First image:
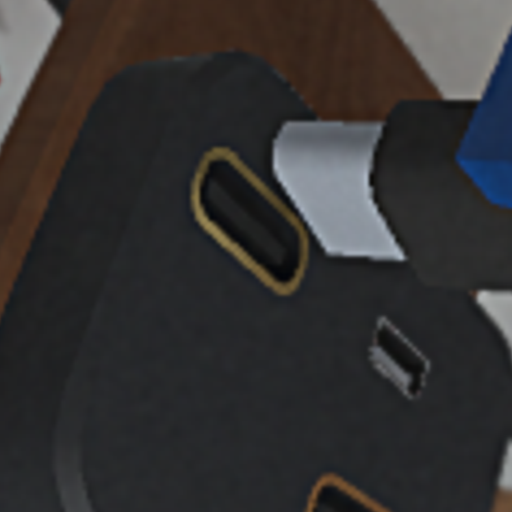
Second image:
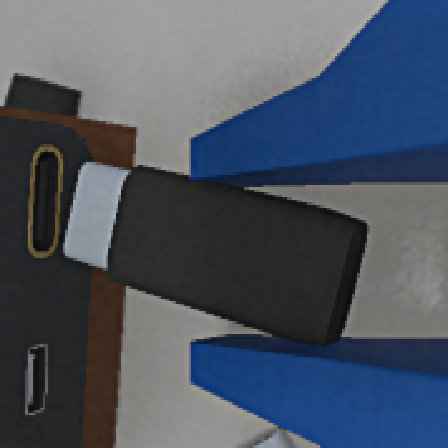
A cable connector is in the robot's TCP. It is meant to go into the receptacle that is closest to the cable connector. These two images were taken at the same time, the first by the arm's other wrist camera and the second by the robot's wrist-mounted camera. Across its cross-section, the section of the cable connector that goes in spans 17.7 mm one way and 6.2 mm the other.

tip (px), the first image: (310, 190)
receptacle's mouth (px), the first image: (253, 223)
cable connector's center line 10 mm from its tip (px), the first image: (400, 195)
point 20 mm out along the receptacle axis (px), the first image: (426, 221)
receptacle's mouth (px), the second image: (45, 201)
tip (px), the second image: (81, 209)
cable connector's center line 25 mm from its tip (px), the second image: (201, 243)
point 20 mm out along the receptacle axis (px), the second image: (139, 212)
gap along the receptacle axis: 4.8 mm
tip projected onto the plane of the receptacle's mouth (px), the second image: (60, 207)
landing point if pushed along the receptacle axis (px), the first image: (272, 191)
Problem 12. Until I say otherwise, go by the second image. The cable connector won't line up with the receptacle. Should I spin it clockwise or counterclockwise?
Spin it 4° counterclockwise.
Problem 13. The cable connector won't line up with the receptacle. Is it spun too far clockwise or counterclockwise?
It's spun 4° too far clockwise.
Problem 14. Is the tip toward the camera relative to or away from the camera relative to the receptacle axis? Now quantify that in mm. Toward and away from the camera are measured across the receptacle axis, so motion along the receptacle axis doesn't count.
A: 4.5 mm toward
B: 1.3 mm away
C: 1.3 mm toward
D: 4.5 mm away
D
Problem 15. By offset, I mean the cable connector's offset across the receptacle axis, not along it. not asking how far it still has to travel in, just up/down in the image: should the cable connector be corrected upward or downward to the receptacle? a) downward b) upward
b
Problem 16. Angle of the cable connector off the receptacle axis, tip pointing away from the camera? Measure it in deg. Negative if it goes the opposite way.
0
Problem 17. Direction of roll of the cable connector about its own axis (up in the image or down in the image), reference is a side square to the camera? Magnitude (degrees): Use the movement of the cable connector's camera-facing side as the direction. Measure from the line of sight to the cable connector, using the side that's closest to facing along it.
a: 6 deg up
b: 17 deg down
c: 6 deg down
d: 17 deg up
c
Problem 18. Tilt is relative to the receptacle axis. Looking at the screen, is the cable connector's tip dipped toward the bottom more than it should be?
No
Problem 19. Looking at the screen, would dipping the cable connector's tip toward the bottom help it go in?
Yes
